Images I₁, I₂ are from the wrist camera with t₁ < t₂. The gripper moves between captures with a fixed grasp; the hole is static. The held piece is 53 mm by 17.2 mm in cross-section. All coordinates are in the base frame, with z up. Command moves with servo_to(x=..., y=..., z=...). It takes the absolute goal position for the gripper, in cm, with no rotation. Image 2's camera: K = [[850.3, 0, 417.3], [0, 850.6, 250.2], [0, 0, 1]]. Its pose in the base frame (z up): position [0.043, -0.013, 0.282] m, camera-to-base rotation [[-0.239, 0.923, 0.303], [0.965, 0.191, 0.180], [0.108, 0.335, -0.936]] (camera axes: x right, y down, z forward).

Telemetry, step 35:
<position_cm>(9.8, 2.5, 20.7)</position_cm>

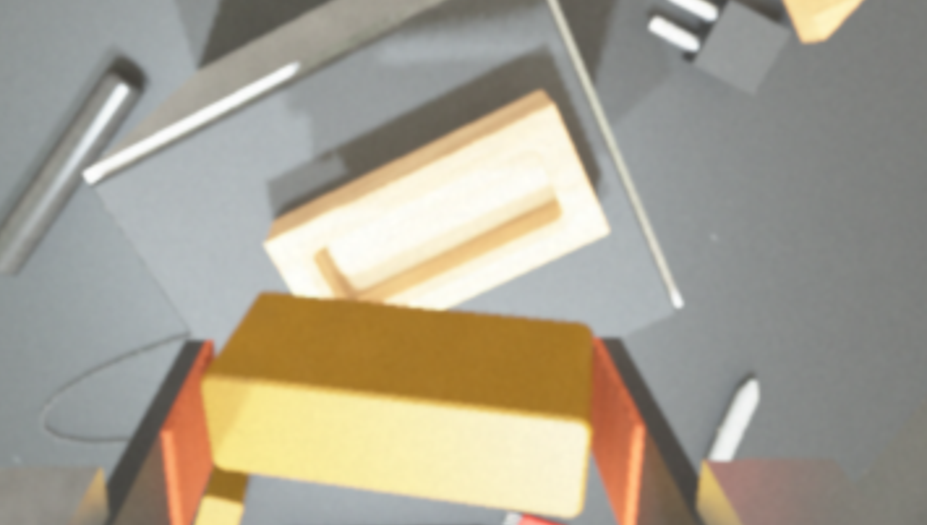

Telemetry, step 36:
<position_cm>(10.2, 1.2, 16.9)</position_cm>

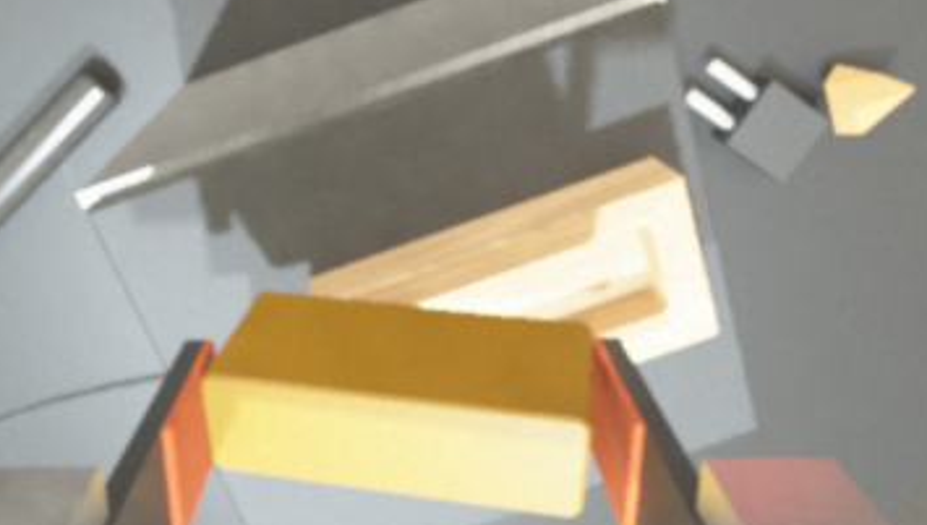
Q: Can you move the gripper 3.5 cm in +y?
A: servo_to(x=10.2, y=4.7, z=16.9)
